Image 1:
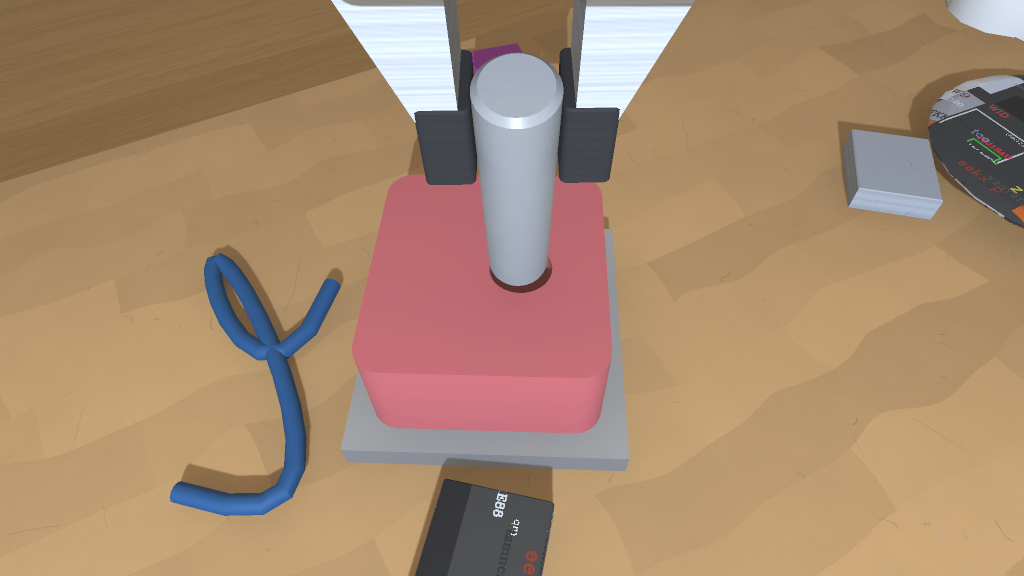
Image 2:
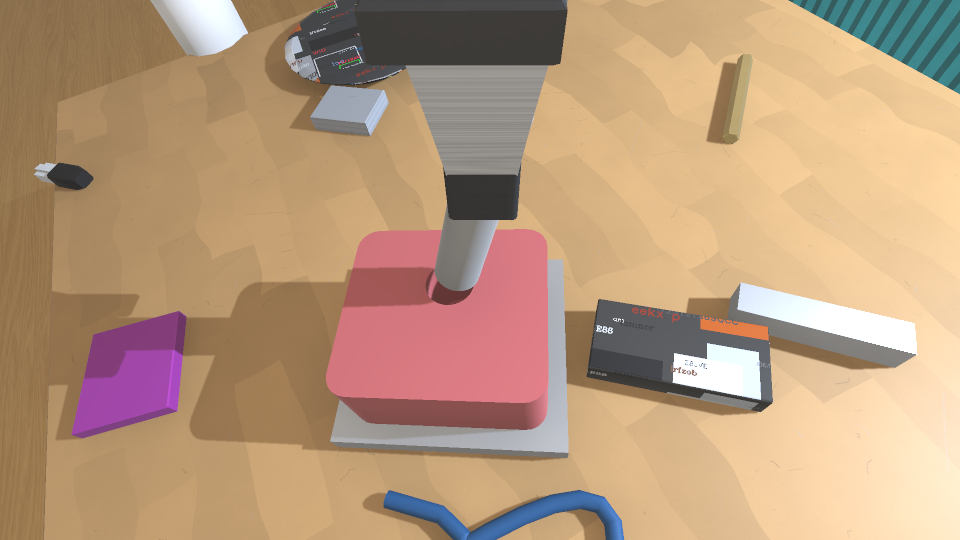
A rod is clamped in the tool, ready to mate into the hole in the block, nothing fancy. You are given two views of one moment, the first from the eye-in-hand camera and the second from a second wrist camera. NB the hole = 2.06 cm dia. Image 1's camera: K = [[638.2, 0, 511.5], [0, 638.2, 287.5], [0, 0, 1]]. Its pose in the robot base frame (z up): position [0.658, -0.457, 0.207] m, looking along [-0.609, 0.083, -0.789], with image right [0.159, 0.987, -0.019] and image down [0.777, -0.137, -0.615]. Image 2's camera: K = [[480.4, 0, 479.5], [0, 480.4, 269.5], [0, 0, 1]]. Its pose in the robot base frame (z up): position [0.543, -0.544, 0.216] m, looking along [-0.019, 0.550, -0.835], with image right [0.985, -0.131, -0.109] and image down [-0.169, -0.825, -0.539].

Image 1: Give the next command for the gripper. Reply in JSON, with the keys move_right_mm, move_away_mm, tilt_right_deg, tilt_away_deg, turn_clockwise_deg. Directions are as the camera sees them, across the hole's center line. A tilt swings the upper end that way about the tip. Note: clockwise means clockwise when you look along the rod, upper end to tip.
{"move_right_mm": 0.8, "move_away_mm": 4.3, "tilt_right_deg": 0, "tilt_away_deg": 17, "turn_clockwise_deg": 0}
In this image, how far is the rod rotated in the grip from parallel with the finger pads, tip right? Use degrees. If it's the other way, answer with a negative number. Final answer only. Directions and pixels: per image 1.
0
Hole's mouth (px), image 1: (520,267)
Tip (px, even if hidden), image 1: (518,260)
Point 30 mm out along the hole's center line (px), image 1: (519,201)
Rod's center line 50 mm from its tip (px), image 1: (517,176)
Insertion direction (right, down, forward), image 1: [0.02, 0.61, 0.79]
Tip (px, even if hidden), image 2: (456,273)
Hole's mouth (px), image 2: (449,283)
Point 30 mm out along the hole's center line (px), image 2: (436,241)
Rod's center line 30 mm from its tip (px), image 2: (468,228)
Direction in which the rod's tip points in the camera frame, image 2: [-0.18, 0.53, 0.83]
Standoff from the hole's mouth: 9 mm
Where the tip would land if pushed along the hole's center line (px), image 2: (459,284)
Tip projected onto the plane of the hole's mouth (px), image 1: (518,278)
